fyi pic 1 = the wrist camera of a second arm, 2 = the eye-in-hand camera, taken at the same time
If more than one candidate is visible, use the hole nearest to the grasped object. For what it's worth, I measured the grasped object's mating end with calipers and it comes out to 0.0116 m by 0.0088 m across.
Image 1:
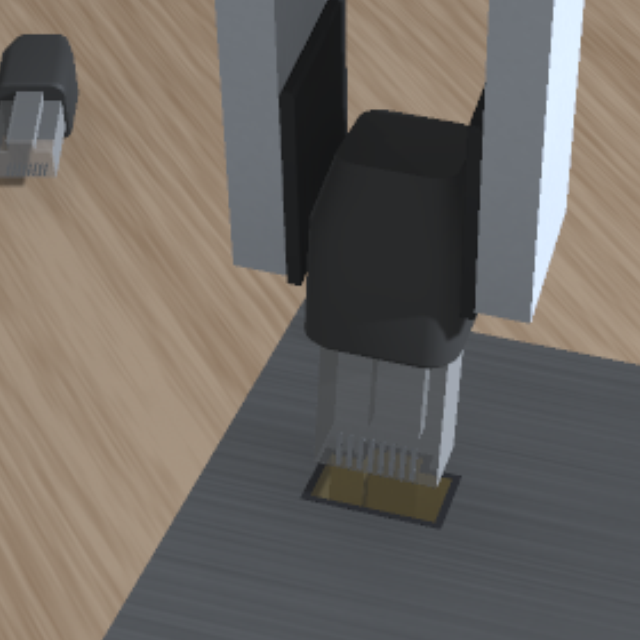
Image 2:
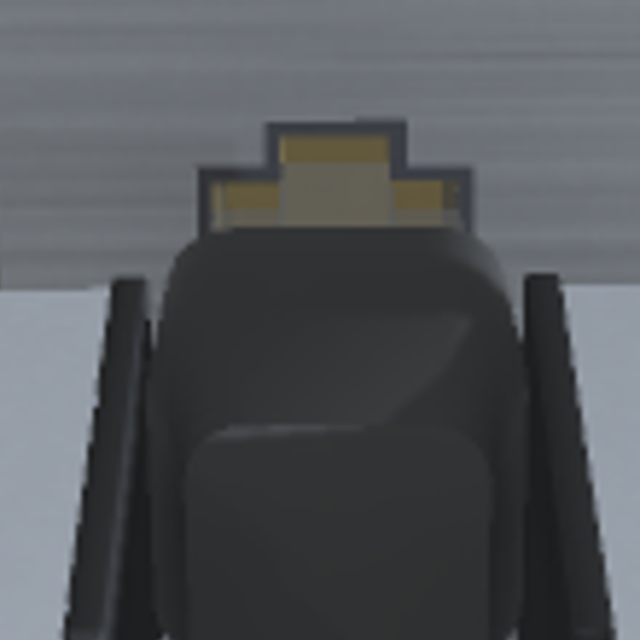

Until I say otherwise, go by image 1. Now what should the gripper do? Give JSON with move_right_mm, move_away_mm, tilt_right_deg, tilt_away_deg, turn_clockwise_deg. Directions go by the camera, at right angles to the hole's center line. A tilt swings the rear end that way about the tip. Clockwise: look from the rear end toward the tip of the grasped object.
{"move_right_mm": 0.0, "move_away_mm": 0.1, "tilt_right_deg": 0, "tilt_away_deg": 0, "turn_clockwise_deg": 0}

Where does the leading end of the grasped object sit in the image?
(384, 456)

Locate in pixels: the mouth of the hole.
(382, 487)

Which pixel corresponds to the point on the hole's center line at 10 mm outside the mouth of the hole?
(388, 399)

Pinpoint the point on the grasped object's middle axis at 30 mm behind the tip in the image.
(405, 171)

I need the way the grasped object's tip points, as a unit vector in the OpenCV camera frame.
[-0.06, 0.86, 0.50]

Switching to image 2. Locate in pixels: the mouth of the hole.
(336, 249)

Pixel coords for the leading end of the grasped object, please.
(336, 275)

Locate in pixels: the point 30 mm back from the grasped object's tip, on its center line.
(337, 535)

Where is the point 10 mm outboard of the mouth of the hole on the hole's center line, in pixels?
(336, 316)

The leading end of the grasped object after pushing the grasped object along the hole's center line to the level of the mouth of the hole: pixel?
(336, 251)

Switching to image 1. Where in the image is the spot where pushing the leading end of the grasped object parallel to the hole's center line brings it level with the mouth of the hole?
(381, 488)

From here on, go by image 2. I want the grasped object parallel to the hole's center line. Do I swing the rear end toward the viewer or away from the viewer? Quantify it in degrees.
0°

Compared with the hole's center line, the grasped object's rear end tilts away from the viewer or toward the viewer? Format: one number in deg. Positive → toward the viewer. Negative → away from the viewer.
0
